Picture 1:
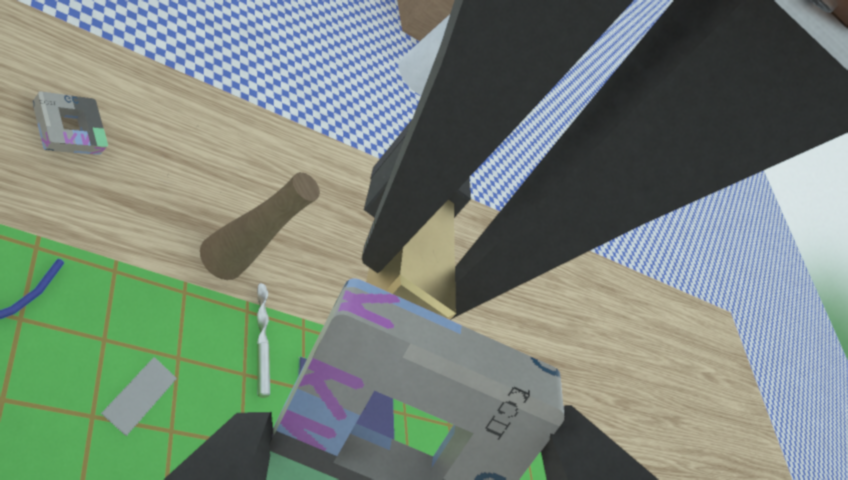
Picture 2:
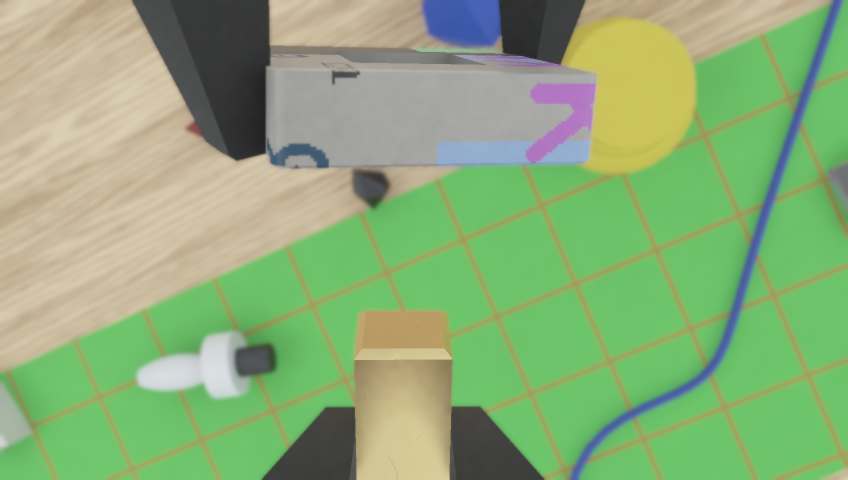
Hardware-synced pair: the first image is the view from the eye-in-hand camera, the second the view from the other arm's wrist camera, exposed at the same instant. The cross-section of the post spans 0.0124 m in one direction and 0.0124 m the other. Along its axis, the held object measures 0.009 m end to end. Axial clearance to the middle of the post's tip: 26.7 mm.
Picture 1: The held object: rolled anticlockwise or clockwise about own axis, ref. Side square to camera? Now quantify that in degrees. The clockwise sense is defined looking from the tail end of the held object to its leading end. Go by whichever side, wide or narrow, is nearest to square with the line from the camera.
17 deg clockwise
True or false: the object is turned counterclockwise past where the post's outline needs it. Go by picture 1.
True
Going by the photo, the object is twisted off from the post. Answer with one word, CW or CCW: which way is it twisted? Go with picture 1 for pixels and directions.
CCW
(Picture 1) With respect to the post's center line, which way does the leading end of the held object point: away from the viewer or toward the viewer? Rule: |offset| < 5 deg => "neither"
neither
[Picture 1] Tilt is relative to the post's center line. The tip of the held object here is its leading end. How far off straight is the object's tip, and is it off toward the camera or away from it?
3°, toward the camera
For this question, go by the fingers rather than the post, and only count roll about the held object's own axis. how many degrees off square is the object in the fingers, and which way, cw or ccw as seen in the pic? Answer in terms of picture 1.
25° cw
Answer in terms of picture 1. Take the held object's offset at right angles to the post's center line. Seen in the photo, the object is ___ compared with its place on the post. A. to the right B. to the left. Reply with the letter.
A
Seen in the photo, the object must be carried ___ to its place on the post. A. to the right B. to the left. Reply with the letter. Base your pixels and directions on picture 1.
B
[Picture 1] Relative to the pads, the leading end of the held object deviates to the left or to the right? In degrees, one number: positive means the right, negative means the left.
7
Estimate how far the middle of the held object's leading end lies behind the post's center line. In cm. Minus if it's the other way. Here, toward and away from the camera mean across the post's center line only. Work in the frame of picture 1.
-0.22
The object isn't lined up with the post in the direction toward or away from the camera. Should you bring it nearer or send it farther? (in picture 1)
Farther
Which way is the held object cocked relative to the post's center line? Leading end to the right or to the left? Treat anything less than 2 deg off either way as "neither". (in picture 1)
Right
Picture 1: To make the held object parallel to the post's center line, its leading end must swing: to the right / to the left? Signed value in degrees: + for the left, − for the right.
4
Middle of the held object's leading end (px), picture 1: [409, 404]
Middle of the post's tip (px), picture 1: [406, 320]
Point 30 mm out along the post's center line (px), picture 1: [396, 431]
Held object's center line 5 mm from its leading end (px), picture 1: [405, 428]
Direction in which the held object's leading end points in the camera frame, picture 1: [0.10, -0.47, 0.88]
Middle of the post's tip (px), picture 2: [403, 328]
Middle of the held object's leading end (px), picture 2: [403, 136]
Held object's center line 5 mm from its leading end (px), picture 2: [404, 93]
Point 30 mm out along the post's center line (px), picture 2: [404, 103]
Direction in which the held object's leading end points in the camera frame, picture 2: [-0.04, 0.95, 0.30]
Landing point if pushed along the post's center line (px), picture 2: [402, 338]
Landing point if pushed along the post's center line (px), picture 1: [416, 310]
